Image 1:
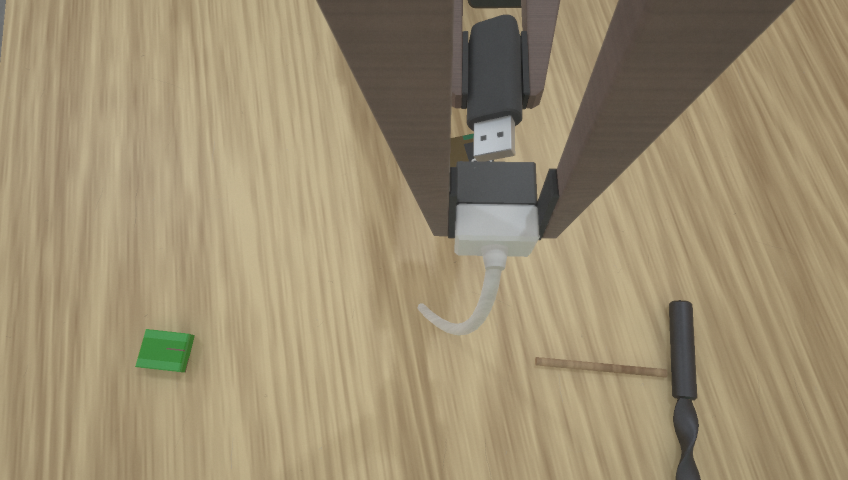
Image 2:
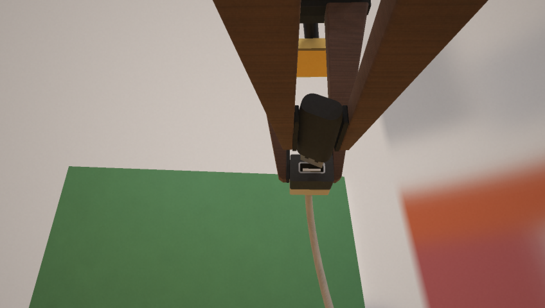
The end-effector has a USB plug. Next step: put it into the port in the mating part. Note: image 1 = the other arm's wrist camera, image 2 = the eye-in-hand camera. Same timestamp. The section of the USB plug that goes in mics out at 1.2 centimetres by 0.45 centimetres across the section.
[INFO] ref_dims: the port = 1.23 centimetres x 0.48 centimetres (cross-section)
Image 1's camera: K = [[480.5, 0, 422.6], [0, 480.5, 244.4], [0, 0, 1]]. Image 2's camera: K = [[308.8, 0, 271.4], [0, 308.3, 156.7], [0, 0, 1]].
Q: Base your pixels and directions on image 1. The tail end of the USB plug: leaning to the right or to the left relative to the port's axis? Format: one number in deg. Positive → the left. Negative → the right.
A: -1

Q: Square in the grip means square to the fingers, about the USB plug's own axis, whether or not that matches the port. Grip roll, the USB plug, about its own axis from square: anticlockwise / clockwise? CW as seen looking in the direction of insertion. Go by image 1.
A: Clockwise

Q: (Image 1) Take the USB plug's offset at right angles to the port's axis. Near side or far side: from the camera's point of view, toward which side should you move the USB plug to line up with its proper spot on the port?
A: Far side

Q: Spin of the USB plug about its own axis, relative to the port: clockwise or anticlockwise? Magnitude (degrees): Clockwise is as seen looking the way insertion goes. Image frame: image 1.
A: 24° clockwise

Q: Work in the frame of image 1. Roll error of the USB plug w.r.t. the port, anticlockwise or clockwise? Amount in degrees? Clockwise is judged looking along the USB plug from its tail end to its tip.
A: 24° clockwise
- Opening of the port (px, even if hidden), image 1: (493,174)
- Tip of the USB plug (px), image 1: (494,156)
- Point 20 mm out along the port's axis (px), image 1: (492,118)
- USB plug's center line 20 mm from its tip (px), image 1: (494,101)
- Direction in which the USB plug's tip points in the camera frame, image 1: [-0.05, 0.94, -0.33]
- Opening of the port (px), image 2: (311,167)
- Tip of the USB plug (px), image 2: (312,160)
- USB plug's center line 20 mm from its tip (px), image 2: (315,142)
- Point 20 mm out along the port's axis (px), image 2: (315,151)
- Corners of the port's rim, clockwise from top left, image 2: (300,163), (323,163), (323,171), (300,171)
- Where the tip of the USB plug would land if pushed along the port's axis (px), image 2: (311,164)
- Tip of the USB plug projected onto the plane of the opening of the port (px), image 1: (494,171)

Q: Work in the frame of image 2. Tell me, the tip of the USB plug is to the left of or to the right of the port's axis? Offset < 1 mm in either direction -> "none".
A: none
